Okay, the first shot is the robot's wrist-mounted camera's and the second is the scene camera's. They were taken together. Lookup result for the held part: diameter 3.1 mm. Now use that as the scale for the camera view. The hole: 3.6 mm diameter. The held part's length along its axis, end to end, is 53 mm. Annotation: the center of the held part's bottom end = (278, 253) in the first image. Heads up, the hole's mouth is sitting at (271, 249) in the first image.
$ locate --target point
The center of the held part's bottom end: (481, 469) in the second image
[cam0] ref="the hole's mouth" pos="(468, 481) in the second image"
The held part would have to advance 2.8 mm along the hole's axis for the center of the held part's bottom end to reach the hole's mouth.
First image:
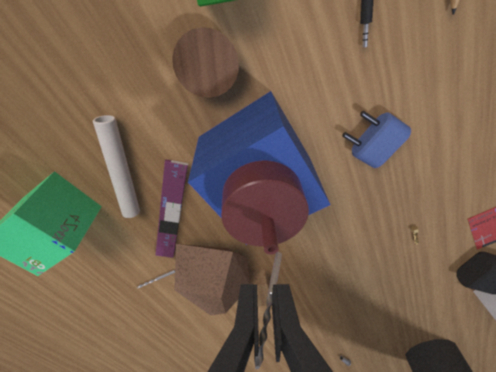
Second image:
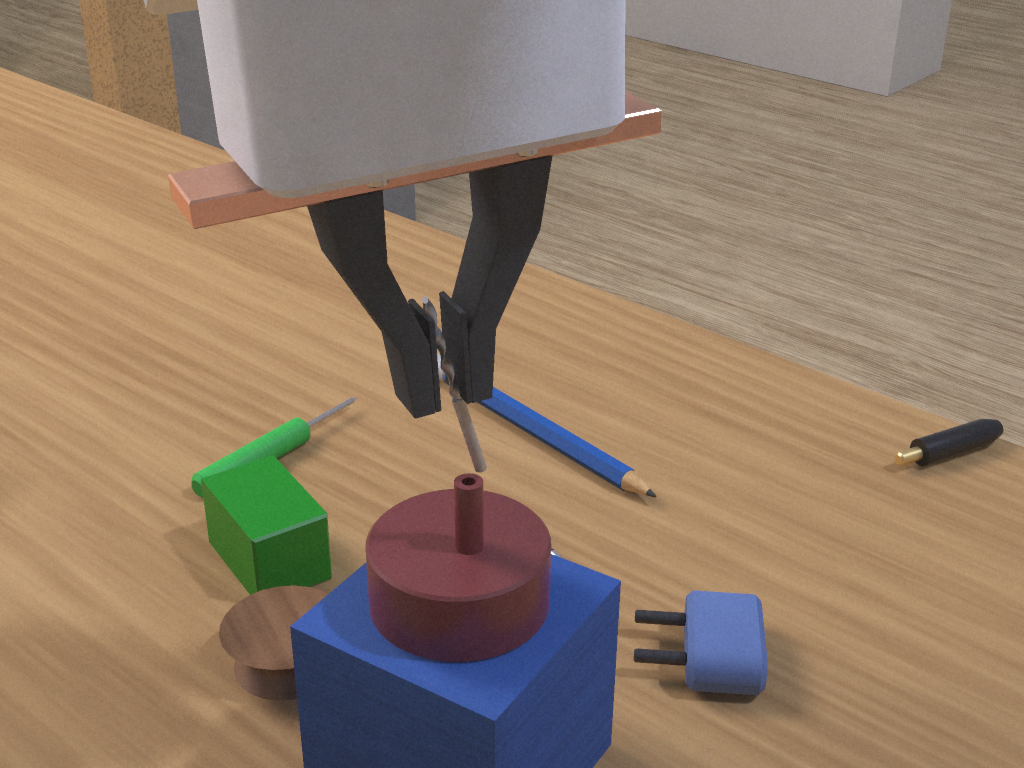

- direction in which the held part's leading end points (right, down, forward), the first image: [0.23, -0.57, 0.79]
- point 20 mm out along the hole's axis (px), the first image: (276, 283)

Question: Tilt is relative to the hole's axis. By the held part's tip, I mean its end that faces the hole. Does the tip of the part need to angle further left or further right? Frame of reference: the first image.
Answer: Further left

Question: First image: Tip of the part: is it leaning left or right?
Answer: Right.
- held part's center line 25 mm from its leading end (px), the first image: (270, 298)
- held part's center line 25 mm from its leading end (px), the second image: (455, 392)

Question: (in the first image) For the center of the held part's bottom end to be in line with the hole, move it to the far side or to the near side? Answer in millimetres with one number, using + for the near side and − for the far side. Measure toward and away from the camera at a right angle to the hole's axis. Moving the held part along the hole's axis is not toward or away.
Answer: +0.6
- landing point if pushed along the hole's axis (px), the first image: (278, 249)
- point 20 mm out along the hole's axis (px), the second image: (467, 413)
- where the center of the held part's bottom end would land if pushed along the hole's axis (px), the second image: (481, 478)
